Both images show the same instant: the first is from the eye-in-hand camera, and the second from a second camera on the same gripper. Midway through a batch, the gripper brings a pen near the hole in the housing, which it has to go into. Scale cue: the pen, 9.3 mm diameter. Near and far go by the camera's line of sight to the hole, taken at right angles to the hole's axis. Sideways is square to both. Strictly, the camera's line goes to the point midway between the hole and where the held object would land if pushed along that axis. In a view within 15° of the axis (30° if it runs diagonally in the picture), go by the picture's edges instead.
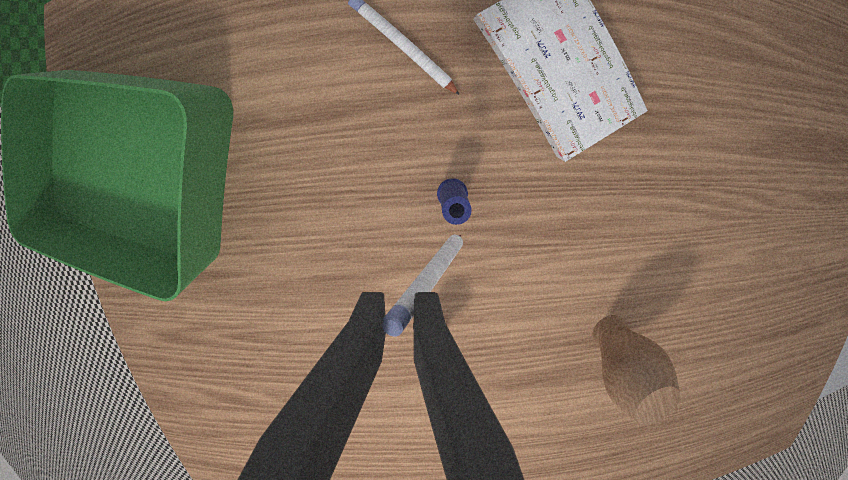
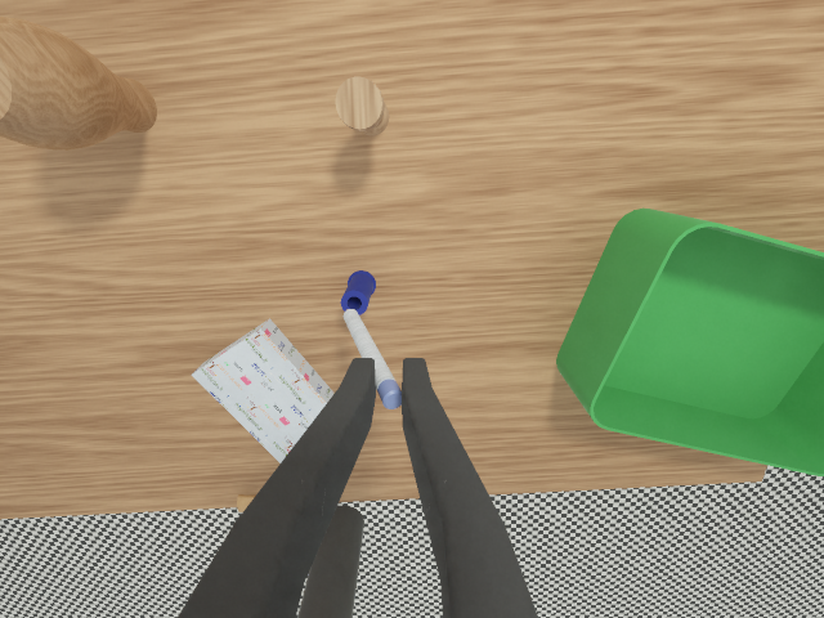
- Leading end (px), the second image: [347, 309]
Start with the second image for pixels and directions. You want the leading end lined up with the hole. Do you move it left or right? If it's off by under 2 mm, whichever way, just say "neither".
Right
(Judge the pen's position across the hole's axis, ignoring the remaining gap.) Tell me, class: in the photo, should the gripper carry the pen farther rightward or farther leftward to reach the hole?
It should carry it farther rightward.
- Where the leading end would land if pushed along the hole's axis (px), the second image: [353, 294]
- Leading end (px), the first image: [460, 235]
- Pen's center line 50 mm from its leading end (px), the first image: [436, 268]
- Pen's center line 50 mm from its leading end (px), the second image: [363, 341]
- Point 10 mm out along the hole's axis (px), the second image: [352, 308]
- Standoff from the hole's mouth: 29 mm
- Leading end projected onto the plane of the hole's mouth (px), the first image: [456, 220]
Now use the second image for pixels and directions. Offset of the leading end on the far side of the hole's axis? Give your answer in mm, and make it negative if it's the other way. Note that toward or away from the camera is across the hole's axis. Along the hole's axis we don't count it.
-6
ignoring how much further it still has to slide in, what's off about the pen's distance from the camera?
it's too close
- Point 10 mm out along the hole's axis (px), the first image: [458, 215]
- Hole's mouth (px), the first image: [456, 210]
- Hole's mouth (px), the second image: [354, 303]
